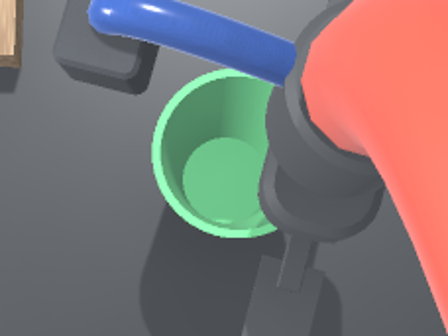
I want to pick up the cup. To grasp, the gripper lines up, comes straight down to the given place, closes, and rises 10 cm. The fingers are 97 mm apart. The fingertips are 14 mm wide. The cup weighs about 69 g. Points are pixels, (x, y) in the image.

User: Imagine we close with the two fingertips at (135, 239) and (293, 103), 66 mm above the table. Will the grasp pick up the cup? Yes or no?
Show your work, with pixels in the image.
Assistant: Way in: clear.
The fingers overlap it by 40 mm from their tips.
Width at the pads: 70 mm
Once gripped, the pads press on it head-on.
Weight: about 69 g
Center of mass: (230, 168), 3 mm horizontally from the middle of where it's gripped
The pads can hold that.
Answer: Yes
